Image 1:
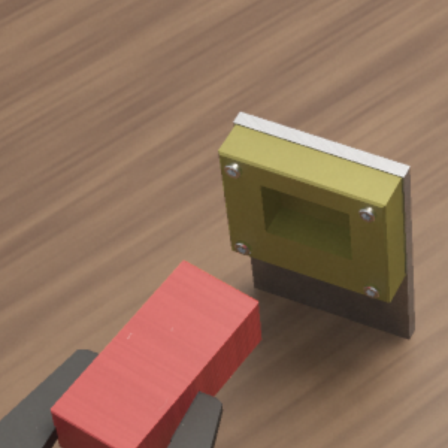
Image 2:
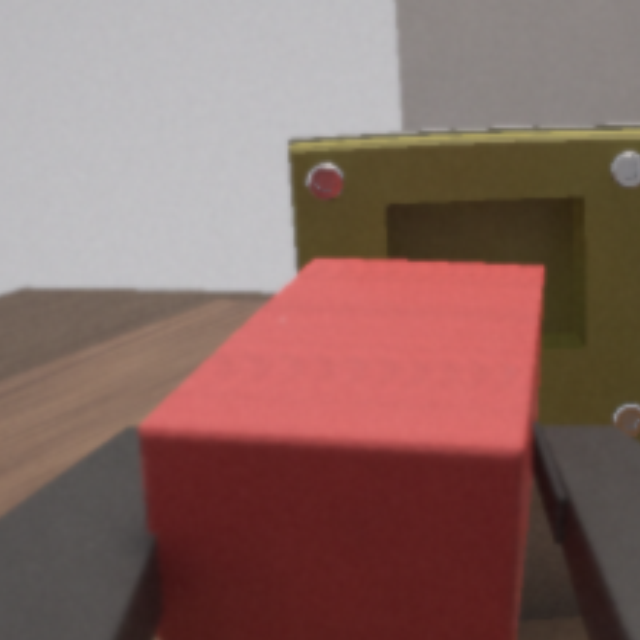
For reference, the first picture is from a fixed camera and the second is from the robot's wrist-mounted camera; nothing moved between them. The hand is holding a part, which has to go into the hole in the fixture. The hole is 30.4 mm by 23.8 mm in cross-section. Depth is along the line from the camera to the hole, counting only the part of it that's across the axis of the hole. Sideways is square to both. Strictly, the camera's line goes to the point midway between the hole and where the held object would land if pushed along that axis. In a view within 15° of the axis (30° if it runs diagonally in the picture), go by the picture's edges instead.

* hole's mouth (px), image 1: (306, 223)
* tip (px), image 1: (223, 299)
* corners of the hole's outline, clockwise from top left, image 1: (260, 185), (349, 214), (352, 260), (265, 231)
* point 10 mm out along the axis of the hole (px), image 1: (292, 246)
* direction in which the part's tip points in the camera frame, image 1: [0.47, -0.64, 0.61]
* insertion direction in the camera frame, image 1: [0.32, -0.67, 0.67]
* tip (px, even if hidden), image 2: (427, 345)
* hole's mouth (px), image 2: (488, 277)
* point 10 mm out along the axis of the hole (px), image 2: (494, 288)
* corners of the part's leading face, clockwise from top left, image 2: (319, 261), (540, 269), (533, 428), (322, 417)
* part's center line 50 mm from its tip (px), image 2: (354, 510)
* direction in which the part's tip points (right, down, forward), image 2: [0.17, -0.36, 0.92]
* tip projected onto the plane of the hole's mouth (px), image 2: (417, 293)
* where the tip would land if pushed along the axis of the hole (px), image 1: (275, 216)
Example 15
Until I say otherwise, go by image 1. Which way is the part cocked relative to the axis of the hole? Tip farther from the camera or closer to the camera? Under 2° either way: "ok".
closer
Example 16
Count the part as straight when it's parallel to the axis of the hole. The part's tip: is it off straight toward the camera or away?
Toward, by 6°.
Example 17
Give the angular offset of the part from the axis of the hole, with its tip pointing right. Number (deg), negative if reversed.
+8
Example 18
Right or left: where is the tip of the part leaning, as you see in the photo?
right
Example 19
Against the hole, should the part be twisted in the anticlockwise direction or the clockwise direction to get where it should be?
anticlockwise
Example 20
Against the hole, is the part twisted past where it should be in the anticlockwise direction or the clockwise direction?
clockwise
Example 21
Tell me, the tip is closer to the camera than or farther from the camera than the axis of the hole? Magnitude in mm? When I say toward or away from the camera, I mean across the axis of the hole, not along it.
farther, 6.0 mm
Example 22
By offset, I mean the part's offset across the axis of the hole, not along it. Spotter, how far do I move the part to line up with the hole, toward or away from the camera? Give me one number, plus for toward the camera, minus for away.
+6.0 mm
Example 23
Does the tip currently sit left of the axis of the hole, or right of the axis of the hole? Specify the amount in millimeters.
left, 9.4 mm
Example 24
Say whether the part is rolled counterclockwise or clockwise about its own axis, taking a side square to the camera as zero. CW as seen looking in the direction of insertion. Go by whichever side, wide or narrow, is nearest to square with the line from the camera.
counterclockwise
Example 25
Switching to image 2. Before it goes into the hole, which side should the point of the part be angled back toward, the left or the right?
It should be angled back toward the left.
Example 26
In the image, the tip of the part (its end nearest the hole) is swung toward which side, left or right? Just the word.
right
